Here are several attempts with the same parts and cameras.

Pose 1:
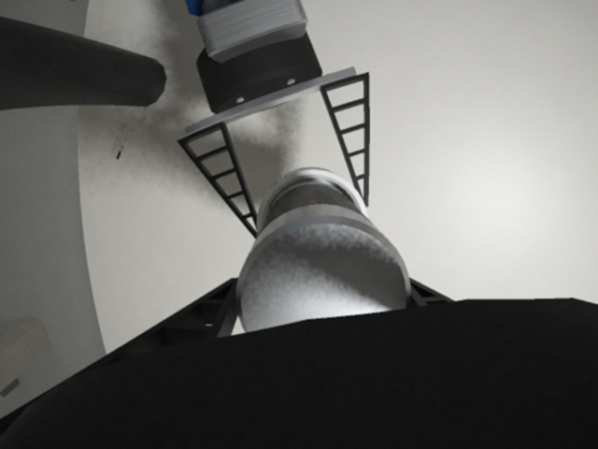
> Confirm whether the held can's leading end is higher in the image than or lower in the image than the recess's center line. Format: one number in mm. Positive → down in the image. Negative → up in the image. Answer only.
-1
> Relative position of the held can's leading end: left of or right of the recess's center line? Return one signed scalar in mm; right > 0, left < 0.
0
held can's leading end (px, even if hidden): (312, 225)
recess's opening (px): (312, 225)
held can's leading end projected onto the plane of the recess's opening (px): (312, 224)

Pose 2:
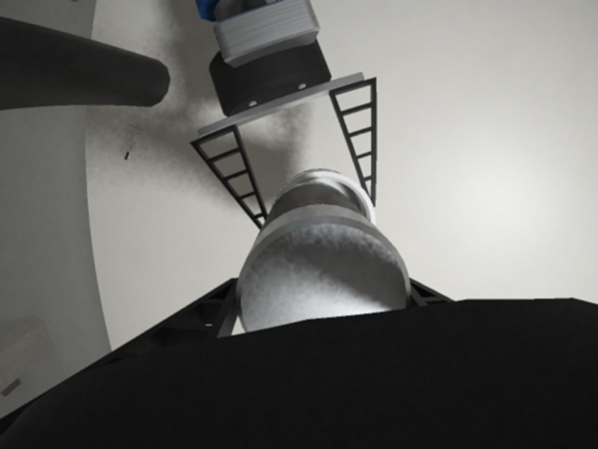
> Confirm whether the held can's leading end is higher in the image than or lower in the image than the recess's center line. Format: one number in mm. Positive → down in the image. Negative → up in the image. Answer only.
-2
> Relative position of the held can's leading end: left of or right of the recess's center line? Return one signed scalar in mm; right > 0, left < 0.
-7
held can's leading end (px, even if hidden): (312, 225)
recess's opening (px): (322, 225)
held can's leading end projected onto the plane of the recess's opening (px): (311, 221)

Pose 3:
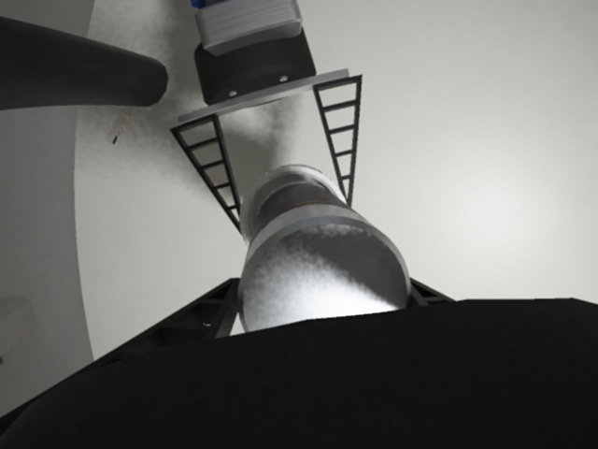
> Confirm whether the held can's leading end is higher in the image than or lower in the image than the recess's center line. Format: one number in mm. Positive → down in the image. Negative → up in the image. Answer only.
+1
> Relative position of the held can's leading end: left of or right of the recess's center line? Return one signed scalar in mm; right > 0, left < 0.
+4
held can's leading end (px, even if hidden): (300, 224)
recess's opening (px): (294, 221)
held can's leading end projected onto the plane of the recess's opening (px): (300, 222)

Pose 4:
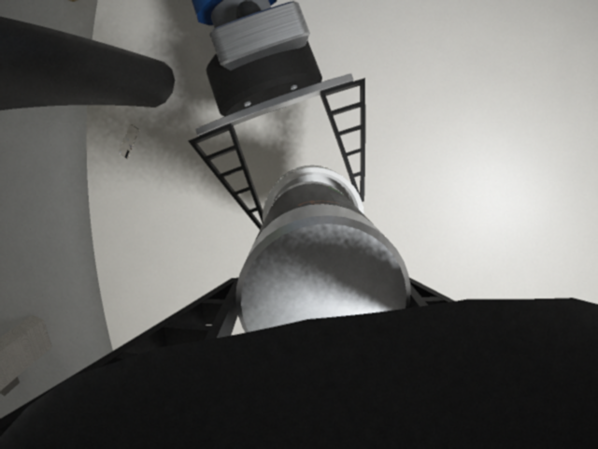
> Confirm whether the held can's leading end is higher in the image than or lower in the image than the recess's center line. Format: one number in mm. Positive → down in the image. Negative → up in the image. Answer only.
-1
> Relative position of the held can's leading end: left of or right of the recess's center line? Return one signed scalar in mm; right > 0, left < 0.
-2
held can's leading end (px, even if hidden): (311, 224)
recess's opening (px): (313, 218)
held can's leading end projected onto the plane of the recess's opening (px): (310, 217)

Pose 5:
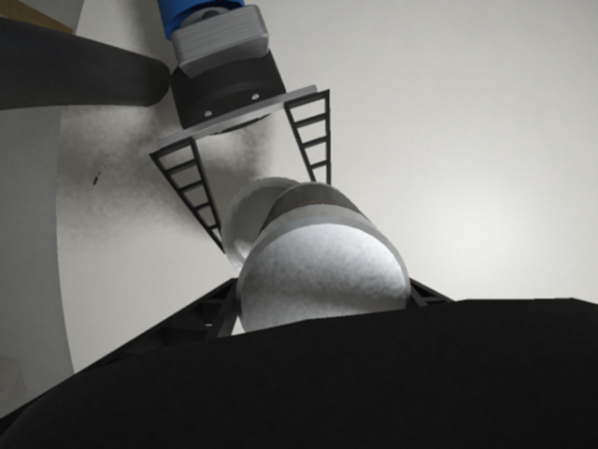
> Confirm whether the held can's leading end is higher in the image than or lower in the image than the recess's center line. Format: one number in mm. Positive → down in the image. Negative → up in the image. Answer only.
-5
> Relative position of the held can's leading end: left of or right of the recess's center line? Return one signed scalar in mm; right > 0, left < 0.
+23
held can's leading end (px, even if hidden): (312, 225)
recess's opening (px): (275, 232)
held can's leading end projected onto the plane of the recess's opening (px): (311, 224)

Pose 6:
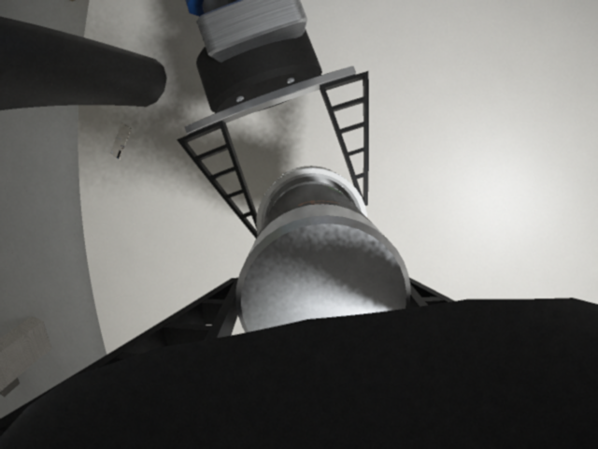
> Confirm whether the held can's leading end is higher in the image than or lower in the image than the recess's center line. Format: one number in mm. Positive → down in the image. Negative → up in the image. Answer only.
0
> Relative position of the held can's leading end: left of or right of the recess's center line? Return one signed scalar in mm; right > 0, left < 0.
0
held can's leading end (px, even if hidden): (312, 225)
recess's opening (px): (312, 224)
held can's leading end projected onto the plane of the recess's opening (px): (312, 224)

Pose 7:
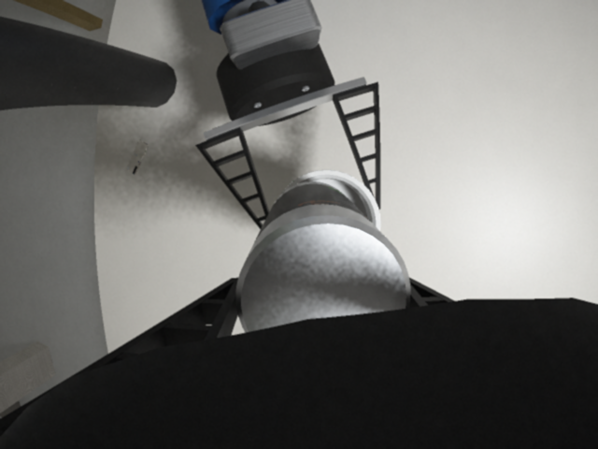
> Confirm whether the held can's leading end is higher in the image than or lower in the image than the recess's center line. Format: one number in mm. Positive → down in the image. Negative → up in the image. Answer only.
0
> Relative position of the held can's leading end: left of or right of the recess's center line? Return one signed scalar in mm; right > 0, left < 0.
-9
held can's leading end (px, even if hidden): (312, 225)
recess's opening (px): (326, 225)
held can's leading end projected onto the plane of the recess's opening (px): (312, 224)

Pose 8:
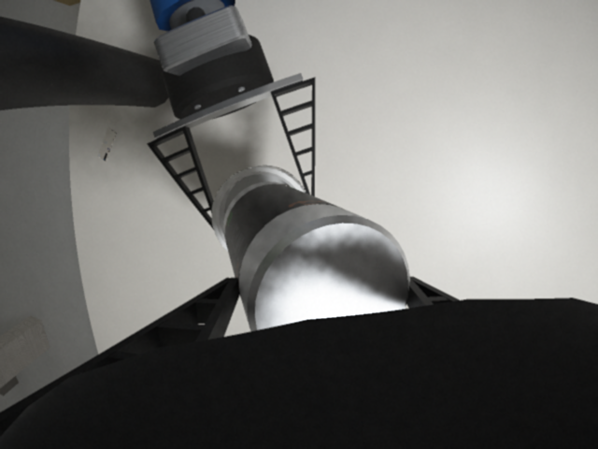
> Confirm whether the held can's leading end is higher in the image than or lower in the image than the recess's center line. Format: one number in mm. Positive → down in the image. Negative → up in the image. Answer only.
0
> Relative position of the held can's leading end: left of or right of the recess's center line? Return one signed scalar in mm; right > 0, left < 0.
+8
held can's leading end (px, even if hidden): (267, 226)
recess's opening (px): (260, 217)
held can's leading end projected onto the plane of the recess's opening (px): (271, 217)
